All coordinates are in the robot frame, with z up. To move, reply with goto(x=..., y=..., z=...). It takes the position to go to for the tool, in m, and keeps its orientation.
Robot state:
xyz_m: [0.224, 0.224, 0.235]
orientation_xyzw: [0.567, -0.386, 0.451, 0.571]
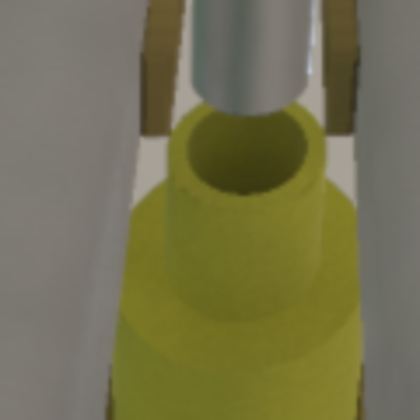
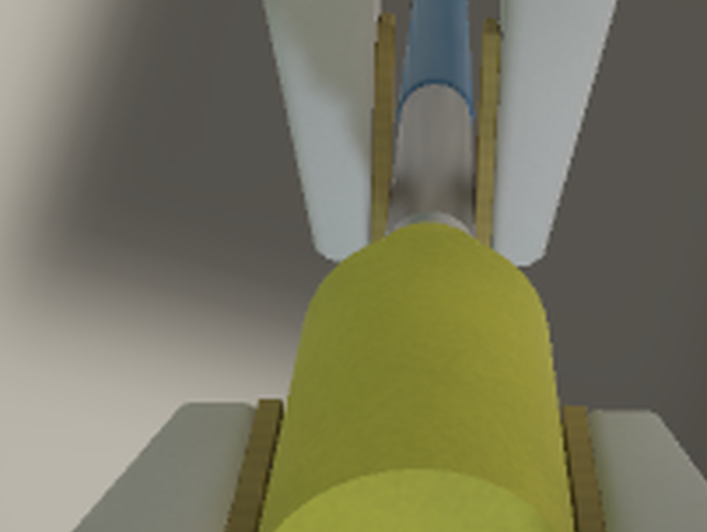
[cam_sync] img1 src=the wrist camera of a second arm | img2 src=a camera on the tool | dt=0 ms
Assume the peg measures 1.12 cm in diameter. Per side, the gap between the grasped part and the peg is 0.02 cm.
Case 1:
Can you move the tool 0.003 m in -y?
goto(x=0.224, y=0.221, z=0.235)
